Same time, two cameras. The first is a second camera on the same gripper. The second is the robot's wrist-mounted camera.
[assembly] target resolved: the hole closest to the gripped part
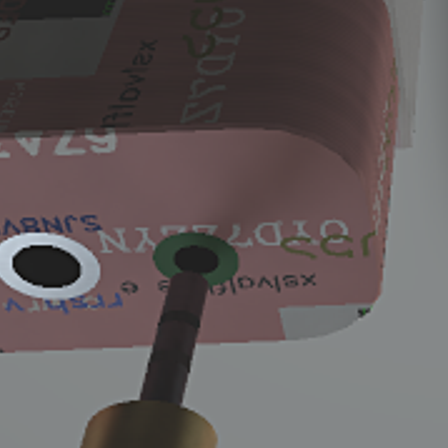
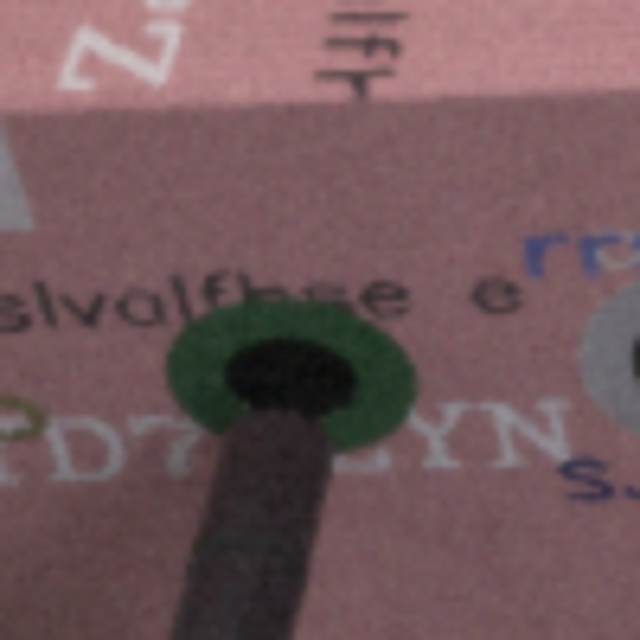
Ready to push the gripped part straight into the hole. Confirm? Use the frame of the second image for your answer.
Yes. It's lined up and straight, so slide it straight in.
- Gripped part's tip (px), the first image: (190, 278)
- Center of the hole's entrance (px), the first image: (196, 259)
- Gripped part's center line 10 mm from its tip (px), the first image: (163, 388)
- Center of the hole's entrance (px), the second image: (292, 378)
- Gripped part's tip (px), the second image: (283, 431)
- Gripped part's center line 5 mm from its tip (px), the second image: (243, 588)
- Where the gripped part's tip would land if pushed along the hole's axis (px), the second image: (296, 376)
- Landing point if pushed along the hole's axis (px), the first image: (194, 260)
